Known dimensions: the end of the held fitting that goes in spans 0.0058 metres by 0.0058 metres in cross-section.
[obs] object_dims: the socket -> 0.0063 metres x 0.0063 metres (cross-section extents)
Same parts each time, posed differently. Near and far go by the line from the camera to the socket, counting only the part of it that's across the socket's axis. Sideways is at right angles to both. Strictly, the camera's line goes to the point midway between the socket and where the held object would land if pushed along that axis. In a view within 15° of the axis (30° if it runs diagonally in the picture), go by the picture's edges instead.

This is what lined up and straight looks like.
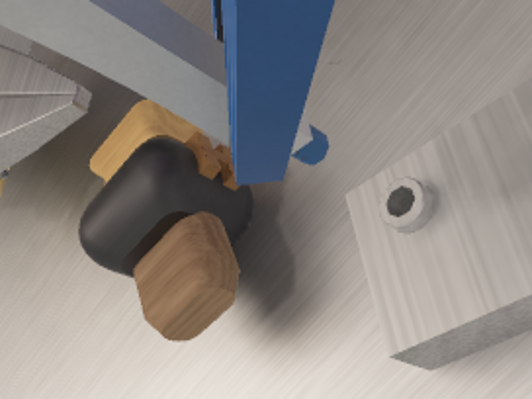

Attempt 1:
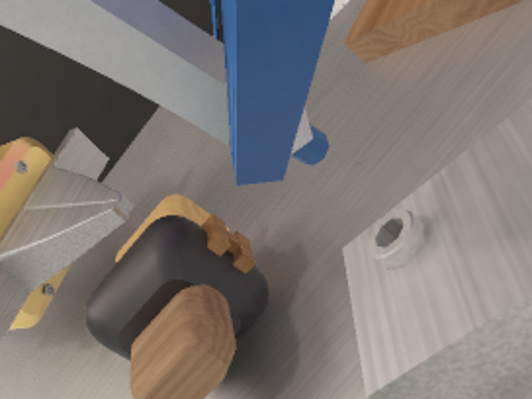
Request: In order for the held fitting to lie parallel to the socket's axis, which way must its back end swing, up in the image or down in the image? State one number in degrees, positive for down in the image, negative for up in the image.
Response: -6
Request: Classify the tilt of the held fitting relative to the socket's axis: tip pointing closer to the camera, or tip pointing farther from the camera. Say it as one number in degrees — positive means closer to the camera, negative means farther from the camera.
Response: -19
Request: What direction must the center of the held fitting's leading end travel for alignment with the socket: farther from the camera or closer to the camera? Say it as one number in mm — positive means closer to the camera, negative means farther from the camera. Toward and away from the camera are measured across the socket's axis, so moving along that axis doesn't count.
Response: +3
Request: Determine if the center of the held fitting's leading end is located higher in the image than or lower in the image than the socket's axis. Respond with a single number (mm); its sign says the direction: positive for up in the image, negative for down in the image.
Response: +3
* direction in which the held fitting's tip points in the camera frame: [0.69, 0.28, 0.66]
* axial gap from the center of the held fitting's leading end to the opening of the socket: 21 mm

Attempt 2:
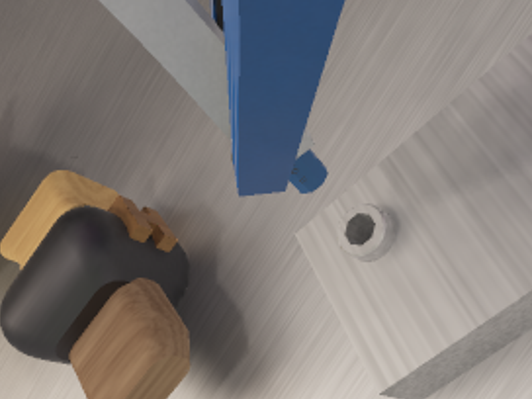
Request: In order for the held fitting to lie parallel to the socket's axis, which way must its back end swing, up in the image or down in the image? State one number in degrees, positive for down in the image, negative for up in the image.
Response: +14
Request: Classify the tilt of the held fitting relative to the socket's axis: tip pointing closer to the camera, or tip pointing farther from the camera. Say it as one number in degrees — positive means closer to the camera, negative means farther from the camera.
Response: +17
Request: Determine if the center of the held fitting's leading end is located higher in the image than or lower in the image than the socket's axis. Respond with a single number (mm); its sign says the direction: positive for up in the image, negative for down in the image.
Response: +3
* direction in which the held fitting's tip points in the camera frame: [0.63, 0.58, 0.52]
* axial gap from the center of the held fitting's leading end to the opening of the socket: 19 mm

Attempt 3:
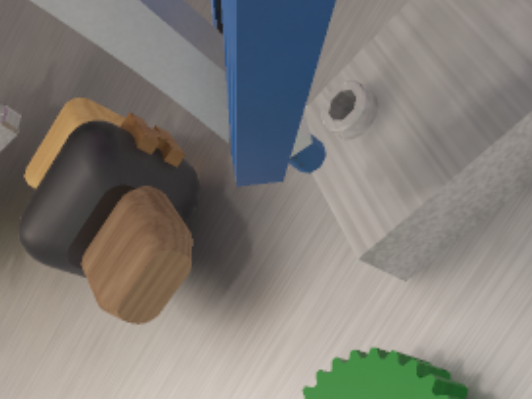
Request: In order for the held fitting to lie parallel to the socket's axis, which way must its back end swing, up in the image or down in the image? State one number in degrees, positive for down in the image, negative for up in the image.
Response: +6
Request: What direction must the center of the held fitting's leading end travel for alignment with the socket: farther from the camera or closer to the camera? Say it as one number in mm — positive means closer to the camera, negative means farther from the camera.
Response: -13
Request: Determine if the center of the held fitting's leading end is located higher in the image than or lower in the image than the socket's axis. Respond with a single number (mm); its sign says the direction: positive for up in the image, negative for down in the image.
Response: -11
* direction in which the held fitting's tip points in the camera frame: [0.64, 0.37, 0.67]
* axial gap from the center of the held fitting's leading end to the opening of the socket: 11 mm
